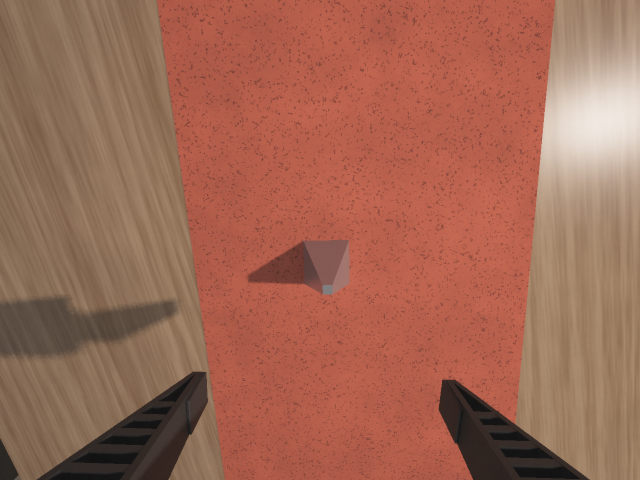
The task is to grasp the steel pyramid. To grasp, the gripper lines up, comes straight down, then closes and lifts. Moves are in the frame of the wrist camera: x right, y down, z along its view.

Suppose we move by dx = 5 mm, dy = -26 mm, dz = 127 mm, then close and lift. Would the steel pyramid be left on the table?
No.

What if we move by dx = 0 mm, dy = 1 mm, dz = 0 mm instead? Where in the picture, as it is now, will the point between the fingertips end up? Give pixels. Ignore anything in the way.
[323, 393]

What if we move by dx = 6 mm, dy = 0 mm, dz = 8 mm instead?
[336, 381]

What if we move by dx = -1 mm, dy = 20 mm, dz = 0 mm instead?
[322, 439]

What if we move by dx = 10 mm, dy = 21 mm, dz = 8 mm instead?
[345, 430]

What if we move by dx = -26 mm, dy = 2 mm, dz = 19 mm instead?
[266, 376]

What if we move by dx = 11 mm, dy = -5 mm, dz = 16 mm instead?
[346, 363]

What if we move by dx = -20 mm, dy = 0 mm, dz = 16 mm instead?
[279, 374]
